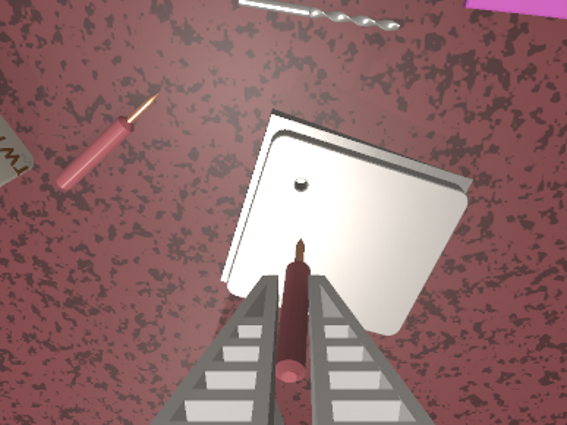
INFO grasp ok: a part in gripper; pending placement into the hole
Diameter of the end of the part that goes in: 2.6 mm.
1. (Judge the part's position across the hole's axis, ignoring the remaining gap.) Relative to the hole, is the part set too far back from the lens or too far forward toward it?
Too far back from the lens, 9.0 mm.

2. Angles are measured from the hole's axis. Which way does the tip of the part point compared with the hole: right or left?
Right

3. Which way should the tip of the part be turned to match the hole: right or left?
Left

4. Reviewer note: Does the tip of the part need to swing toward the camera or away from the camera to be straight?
The tip needs to swing 4° away from the camera.

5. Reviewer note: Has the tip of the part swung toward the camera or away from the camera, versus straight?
The tip has swung 4° toward the camera.
